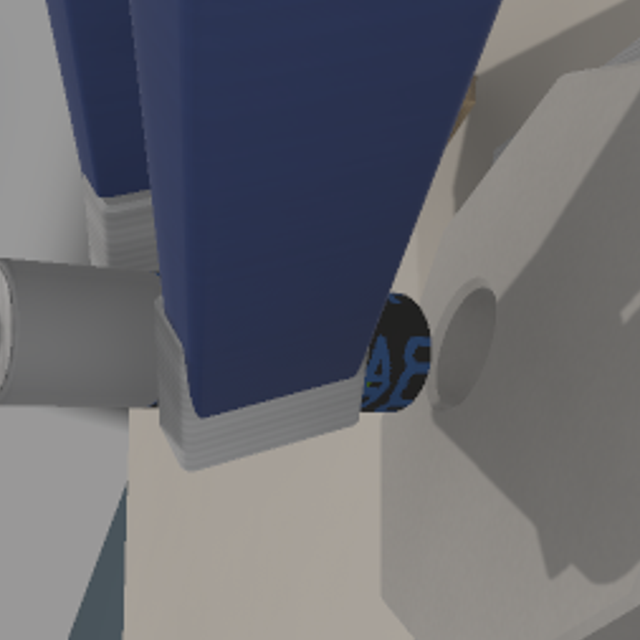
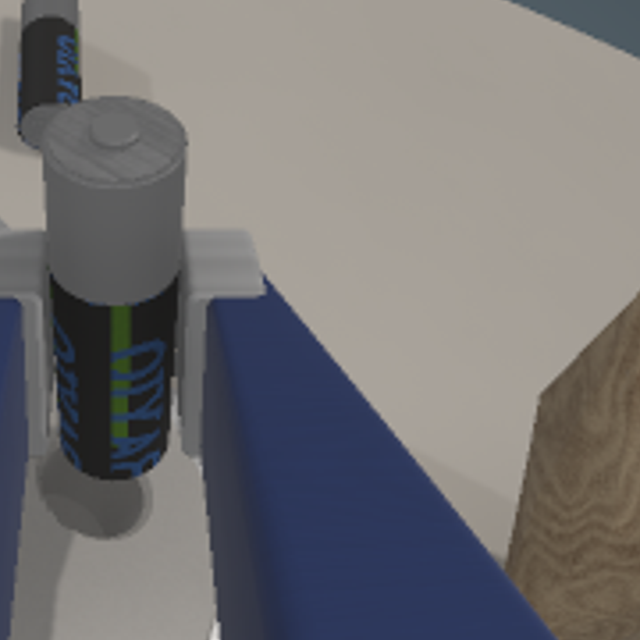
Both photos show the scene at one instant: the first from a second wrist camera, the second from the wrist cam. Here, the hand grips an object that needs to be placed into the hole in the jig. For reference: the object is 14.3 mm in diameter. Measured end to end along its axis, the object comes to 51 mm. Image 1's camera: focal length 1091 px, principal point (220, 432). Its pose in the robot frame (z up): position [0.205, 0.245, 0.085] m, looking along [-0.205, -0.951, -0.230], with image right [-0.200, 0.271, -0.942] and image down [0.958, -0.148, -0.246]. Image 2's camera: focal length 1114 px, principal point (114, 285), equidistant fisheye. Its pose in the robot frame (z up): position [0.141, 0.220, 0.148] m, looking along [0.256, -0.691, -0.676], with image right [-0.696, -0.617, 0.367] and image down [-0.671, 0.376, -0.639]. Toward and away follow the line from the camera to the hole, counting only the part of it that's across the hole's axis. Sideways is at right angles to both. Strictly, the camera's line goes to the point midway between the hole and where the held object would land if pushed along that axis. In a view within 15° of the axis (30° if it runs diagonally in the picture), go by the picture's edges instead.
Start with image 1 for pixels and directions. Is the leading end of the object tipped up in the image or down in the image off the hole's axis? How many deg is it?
Up, 10°
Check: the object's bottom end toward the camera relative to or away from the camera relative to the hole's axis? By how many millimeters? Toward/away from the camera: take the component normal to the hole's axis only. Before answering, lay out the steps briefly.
Image 1: leading end at (394, 352), hole at (458, 345)
Image 2: leading end at (114, 436), hole at (95, 485)
Let g be the gap along the axis, d the offset away from image 1's camera, and s the offset downward in image 1
s ≈ 3.0 mm
In image 1 it looks 7.0 mm out along the axis: 0.91 g + 0.41 d - 0.01 s = 7.0
In image 2 it looks -1.6 mm across the axis (right is positive): 0.54 d - 0.84 s = -1.6
Solving: g = 7.0 mm, d = 1.7 mm
So: Away, 1.7 mm
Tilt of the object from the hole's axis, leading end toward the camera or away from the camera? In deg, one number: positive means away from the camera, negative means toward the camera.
19
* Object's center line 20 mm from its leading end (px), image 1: (252, 345)
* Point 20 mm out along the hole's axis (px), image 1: (304, 299)
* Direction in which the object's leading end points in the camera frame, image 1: [0.86, 0.00, 0.50]
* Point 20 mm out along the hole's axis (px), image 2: (154, 401)
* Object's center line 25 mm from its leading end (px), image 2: (114, 308)
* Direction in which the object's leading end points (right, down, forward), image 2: [0.00, 0.68, 0.73]
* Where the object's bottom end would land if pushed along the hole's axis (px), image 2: (95, 464)
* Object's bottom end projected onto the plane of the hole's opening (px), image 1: (445, 367)
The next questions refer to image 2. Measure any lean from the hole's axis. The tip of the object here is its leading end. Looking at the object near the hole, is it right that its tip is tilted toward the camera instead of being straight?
No
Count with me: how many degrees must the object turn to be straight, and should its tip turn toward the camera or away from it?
11 degrees, toward the camera.
